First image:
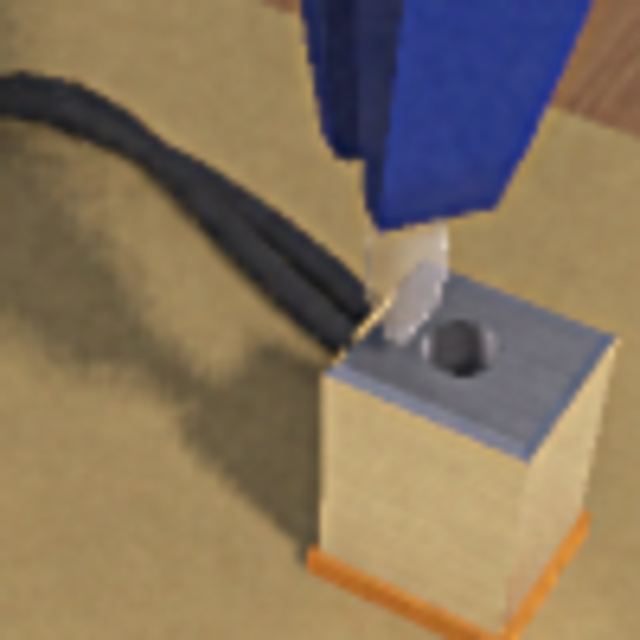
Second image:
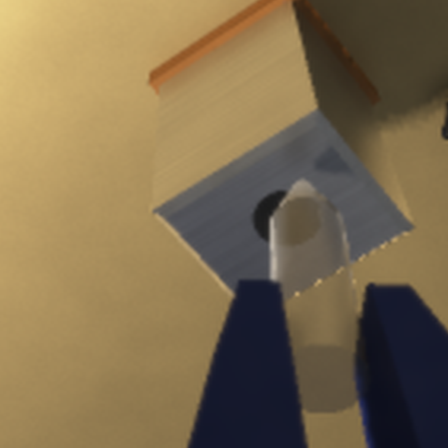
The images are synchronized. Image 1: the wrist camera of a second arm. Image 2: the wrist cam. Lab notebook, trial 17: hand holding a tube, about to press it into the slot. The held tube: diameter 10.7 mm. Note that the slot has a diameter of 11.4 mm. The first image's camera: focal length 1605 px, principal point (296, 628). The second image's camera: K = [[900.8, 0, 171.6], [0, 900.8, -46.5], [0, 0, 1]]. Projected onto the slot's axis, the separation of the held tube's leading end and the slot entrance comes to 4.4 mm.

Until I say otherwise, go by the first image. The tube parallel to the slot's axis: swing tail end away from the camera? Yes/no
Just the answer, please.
Yes
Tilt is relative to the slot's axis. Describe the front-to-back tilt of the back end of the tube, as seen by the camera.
Leaning toward the camera
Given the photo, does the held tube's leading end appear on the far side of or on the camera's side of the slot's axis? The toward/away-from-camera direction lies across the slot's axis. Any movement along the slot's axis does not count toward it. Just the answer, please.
Camera's side
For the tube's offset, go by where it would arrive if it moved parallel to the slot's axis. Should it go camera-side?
No.
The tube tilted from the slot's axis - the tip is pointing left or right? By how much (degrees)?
1° left
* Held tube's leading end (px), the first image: (399, 336)
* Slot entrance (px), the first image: (461, 348)
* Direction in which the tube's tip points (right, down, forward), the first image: [0.00, 0.54, 0.84]
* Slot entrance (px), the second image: (287, 218)
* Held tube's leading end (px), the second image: (302, 187)
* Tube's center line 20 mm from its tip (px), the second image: (312, 276)
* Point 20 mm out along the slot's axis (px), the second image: (301, 308)
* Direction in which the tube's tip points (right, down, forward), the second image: [0.07, -0.36, 0.93]
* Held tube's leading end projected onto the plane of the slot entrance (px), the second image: (299, 170)
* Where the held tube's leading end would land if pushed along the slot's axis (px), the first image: (397, 358)
